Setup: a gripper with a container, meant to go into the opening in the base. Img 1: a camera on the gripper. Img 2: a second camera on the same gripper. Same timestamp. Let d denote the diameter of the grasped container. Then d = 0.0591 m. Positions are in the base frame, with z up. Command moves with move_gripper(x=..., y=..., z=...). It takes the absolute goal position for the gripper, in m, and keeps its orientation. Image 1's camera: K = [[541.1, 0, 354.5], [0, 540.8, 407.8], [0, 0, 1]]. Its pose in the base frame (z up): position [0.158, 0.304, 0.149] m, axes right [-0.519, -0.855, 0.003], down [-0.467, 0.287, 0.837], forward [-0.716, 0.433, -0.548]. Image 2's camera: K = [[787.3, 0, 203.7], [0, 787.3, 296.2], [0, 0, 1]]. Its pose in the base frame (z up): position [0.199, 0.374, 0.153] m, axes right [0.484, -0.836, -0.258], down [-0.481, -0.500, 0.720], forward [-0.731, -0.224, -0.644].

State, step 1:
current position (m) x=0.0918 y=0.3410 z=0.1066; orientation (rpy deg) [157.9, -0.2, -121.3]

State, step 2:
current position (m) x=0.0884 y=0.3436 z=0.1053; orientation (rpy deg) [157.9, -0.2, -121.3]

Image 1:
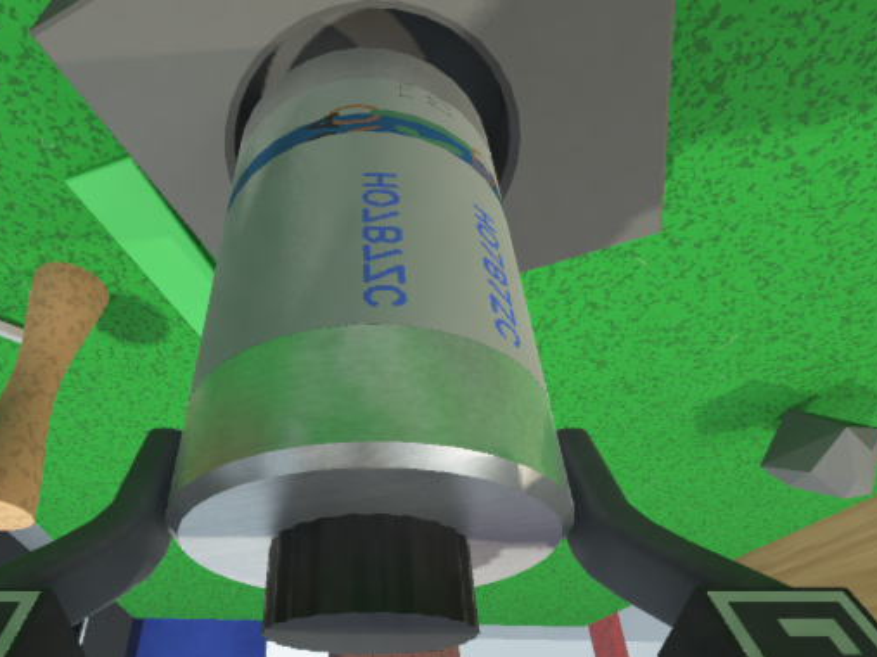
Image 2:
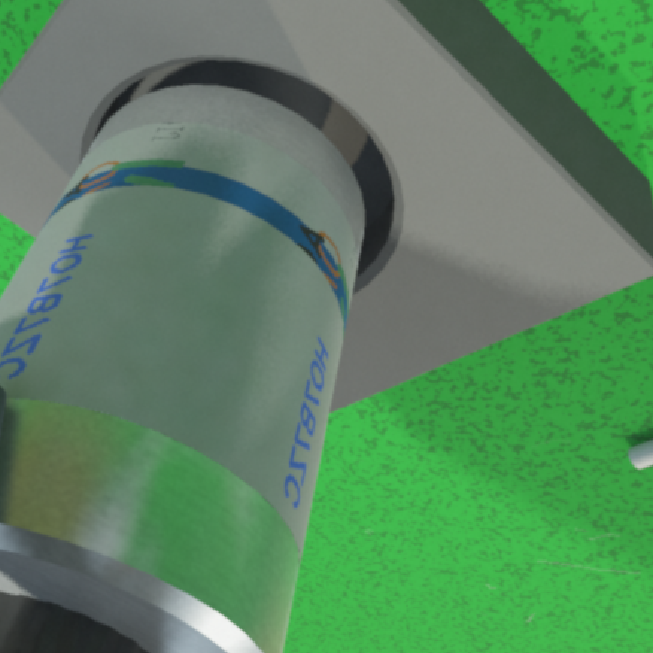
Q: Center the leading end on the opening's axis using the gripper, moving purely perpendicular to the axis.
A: move_gripper(x=0.0884, y=0.3413, z=0.1053)

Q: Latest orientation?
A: [157.9, -0.2, -121.3]

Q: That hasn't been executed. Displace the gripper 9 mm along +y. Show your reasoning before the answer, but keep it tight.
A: Now at x=0.0884 y=0.3436 z=0.1053
Move by x=0.0000 y=0.0090 z=0.0000
x: 0.0884 + 0.0000 = 0.0884
y: 0.3436 + 0.0090 = 0.3526
z: 0.1053 + 0.0000 = 0.1053
=> move_gripper(x=0.0884, y=0.3526, z=0.1053)

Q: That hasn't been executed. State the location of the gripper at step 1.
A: x=0.0918 y=0.3410 z=0.1066
